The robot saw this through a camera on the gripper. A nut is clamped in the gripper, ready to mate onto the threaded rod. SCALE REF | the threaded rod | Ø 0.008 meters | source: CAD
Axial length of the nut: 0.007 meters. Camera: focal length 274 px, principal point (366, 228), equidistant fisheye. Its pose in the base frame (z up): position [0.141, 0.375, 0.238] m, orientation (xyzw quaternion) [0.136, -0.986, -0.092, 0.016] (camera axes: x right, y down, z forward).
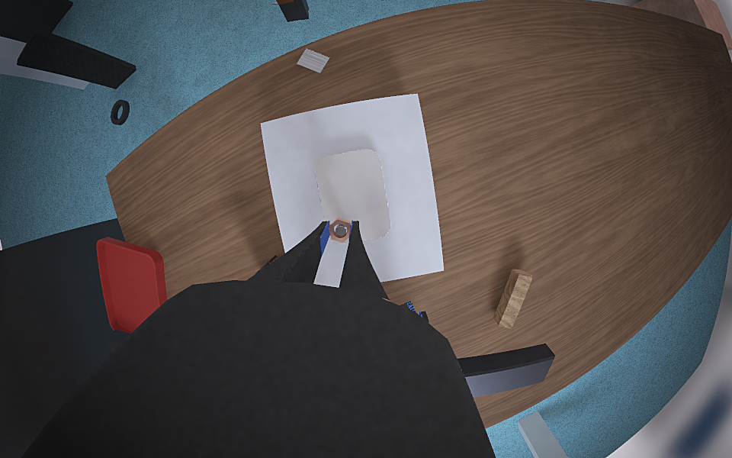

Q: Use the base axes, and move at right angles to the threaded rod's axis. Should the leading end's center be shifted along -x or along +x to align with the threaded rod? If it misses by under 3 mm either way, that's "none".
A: none
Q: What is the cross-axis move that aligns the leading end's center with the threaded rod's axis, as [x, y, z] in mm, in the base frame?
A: [-0.5, 2.7, 0.0]
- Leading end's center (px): (341, 228)
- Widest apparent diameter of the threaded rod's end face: 12 px
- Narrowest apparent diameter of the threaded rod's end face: 12 px
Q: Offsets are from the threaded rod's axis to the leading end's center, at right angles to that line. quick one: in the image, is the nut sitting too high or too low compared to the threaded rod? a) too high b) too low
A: a
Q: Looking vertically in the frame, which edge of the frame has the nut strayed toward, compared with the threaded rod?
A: The top edge
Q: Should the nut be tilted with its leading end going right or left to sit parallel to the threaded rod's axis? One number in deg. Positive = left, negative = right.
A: 0
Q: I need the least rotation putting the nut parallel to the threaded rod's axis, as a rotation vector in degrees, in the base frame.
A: [2, 1, 0]
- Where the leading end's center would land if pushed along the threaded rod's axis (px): (341, 227)
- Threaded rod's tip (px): (341, 232)
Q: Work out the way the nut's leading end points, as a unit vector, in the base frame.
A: [0.01, -0.04, -1.00]
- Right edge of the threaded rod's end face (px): (347, 232)
